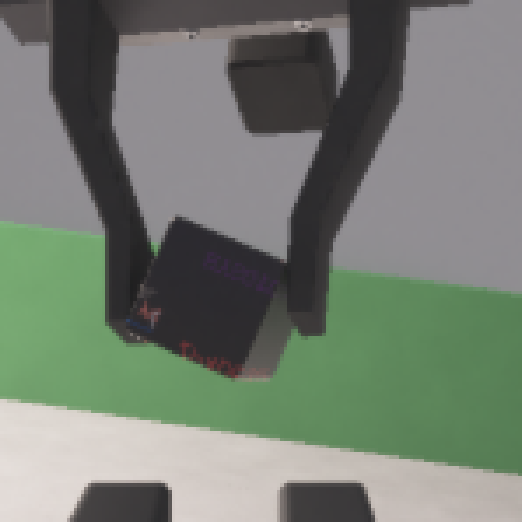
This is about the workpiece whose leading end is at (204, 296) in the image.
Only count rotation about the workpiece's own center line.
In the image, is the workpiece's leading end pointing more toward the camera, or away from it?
toward
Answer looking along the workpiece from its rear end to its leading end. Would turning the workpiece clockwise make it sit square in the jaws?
yes
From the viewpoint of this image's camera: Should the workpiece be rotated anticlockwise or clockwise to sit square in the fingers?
anticlockwise
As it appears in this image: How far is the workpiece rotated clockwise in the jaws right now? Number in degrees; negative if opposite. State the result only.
26
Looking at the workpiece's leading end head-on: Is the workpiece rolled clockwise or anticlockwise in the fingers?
clockwise
